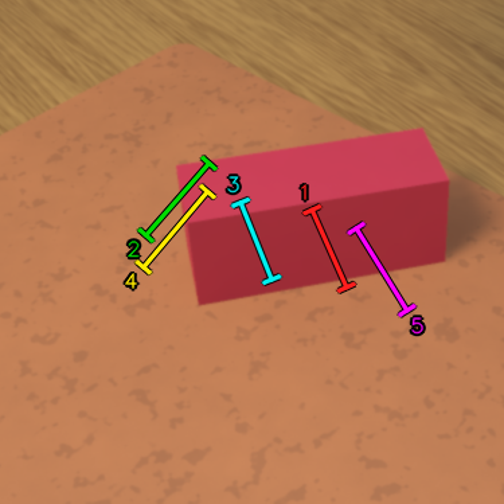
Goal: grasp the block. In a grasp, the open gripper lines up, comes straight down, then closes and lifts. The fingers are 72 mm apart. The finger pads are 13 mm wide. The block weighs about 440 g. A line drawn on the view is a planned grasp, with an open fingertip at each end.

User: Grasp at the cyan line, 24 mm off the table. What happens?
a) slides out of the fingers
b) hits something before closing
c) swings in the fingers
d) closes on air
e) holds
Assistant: e
